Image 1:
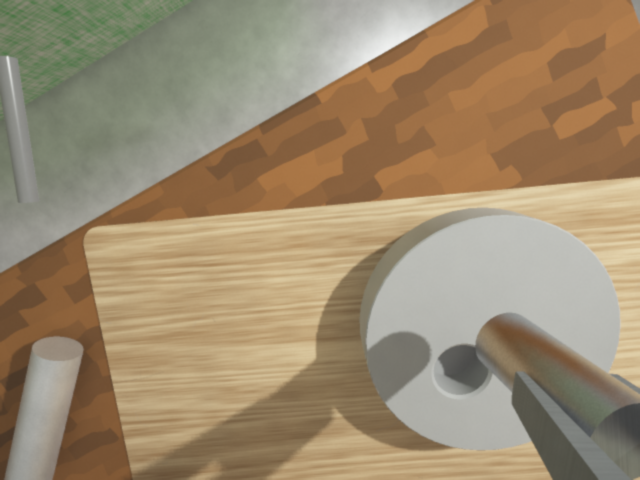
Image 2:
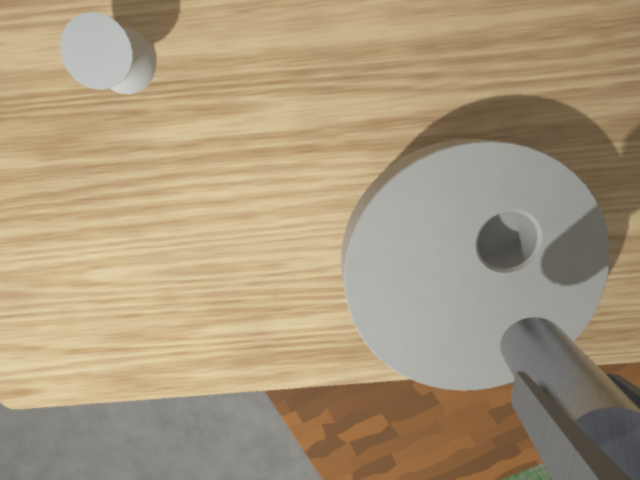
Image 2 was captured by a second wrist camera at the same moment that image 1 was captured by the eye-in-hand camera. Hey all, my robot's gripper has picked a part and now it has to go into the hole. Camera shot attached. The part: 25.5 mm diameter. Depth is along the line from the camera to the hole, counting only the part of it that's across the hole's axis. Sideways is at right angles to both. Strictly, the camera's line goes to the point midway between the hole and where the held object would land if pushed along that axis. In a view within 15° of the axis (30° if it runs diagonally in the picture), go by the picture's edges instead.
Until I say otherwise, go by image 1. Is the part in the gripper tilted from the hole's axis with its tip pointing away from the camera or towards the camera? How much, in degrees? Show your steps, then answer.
If it were straight, the part would be seen about 34° from end-on
It's seen about 41° from end-on
Its rear end leans 41 - 34 = 7° away from the camera, so its tip points towards the camera
So: towards, 7°
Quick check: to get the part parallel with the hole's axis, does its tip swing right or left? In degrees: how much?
right, 5°
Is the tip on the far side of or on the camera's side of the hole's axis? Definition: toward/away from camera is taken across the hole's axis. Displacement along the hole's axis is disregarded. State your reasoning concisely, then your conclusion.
Image 1: tip at (504, 341), hole at (462, 371)
Image 2: tip at (532, 346), hole at (508, 241)
Let g be the gap along the axis, d the offset away from image 1's camera, and s the offset to the right in image 1
s ≈ 23.5 mm
In image 1 it looks -1.8 mm out along the axis: 0.56 g + 0.83 d - 0.07 s = -1.8
In image 2 it looks 31.0 mm out along the axis: 0.48 g - 0.82 d - 0.32 s = 31.0
Solving: g = 37.1 mm, d = -25.2 mm
So: camera's side
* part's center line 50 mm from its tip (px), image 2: (592, 423)
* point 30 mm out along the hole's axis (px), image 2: (541, 260)
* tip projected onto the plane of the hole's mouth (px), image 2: (495, 309)
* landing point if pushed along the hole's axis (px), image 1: (472, 308)
